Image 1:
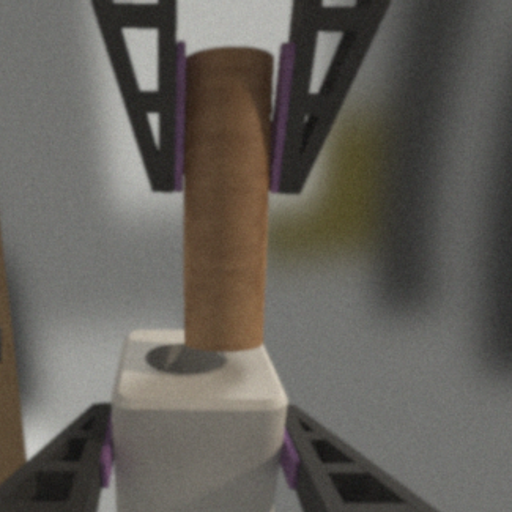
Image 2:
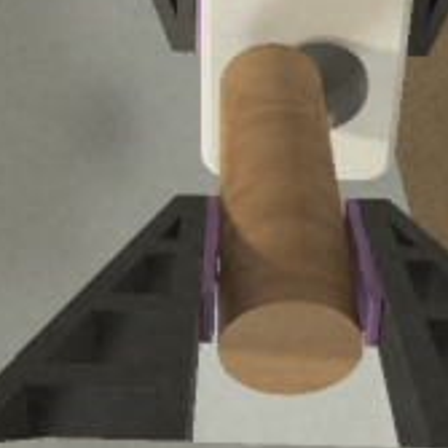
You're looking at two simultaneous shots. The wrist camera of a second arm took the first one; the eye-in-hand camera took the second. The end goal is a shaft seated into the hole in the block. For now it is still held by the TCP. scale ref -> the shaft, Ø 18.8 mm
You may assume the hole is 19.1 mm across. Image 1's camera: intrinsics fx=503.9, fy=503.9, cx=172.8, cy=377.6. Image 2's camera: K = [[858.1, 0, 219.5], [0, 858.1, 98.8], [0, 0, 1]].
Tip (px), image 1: (223, 342)
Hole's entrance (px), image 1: (182, 357)
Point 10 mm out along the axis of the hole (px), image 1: (183, 319)
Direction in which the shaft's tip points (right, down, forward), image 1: [0.01, 0.95, 0.30]
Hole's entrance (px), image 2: (319, 88)
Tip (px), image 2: (270, 86)
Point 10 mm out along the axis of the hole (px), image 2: (323, 112)
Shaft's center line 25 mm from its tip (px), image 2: (277, 175)
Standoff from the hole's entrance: 5.3 mm
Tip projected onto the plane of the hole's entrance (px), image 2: (269, 74)
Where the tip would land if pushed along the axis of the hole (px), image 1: (221, 362)

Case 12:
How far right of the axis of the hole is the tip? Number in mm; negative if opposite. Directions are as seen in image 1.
+9.8

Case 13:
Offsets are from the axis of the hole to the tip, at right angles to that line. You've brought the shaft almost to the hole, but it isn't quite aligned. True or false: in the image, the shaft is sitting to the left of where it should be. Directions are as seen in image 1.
False

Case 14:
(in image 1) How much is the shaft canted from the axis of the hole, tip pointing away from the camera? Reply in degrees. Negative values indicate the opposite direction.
-8

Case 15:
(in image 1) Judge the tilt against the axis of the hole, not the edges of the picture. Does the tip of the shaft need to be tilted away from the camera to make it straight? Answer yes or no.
yes

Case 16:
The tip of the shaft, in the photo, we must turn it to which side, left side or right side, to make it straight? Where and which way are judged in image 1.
left

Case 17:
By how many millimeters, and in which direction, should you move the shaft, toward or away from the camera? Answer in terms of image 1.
2.0 mm away from the camera

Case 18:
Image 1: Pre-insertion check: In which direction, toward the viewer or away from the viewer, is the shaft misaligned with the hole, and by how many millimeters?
Toward the viewer, 2.0 mm

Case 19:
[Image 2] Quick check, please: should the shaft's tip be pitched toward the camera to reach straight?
No
